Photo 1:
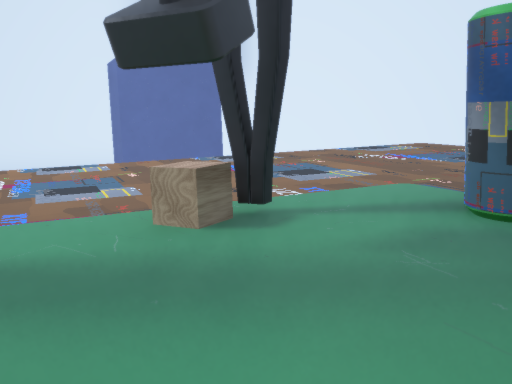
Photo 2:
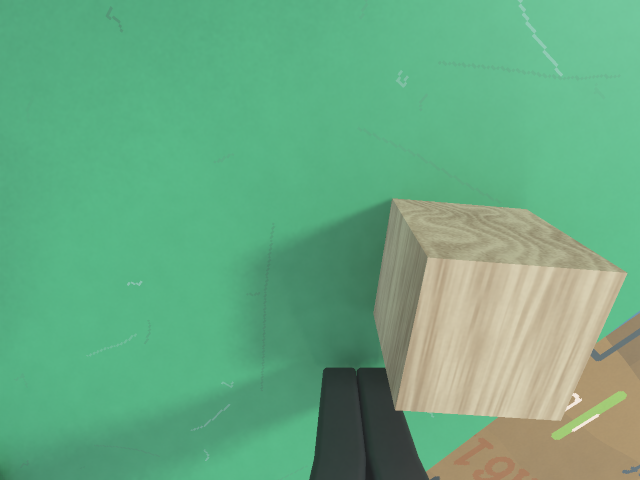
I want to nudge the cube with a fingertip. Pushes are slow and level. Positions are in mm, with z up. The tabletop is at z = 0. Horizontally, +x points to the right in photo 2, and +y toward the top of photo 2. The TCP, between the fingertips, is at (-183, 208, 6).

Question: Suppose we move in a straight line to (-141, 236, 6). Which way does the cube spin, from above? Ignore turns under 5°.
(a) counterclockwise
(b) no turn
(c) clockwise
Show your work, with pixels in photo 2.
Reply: The push goes from (355, 385) to (525, 298).
In photo 2, it goes mostly right.
The center of mass is at (468, 298). Projected to the push's height, it's at (453, 276).
The push's line passes below the center of mass.
Pushing right, below the center of mass, turns it counterclockwise.
Answer: a
